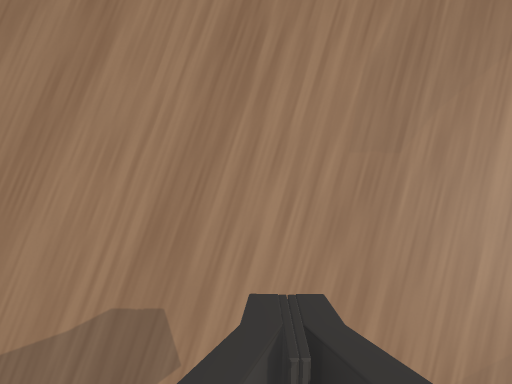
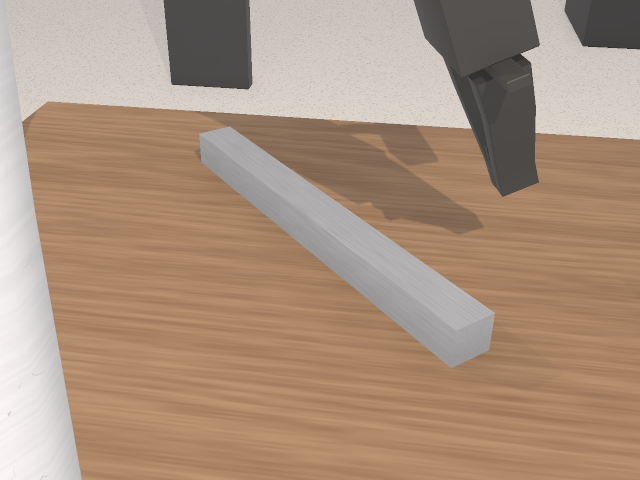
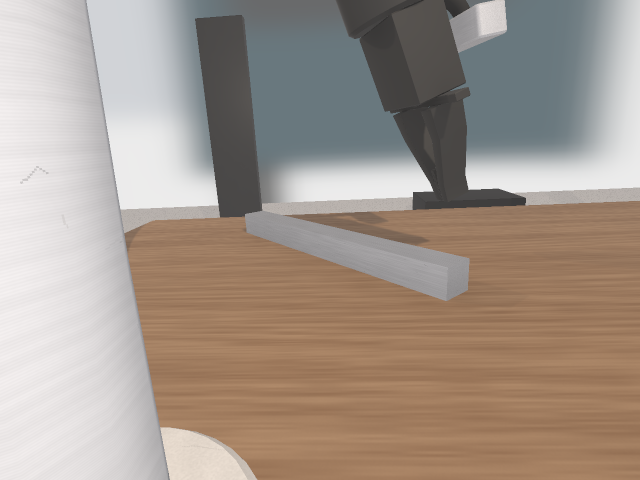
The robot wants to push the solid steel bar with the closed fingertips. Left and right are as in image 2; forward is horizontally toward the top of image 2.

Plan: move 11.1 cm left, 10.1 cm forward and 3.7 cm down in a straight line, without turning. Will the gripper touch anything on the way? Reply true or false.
false
